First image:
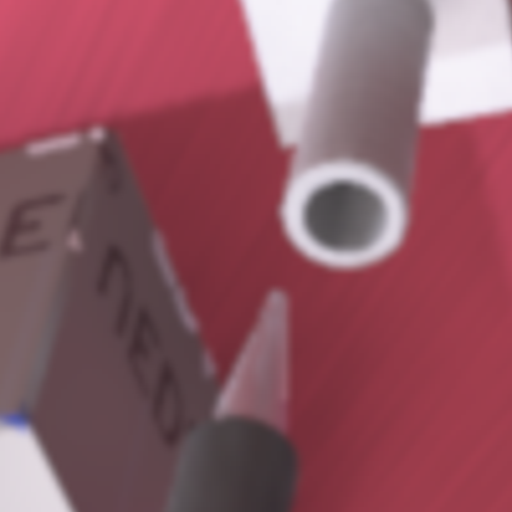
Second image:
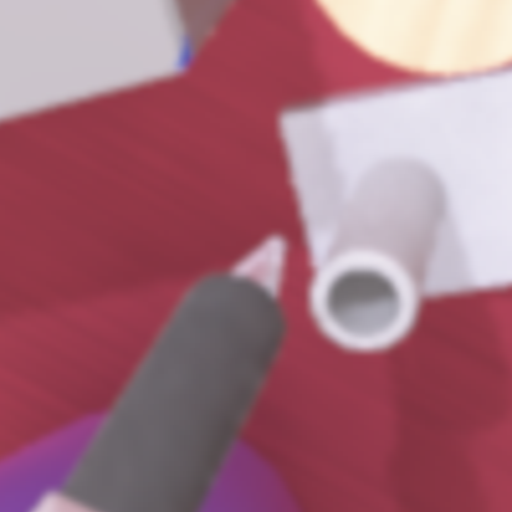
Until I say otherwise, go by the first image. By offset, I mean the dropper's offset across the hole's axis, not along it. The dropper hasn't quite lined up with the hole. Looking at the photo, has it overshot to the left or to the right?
It has overshot to the left.
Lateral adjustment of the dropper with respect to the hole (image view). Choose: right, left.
Right
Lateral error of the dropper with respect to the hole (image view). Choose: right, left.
Left
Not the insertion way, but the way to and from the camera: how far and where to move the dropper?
10.2 mm closer to the camera
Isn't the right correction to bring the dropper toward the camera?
Yes
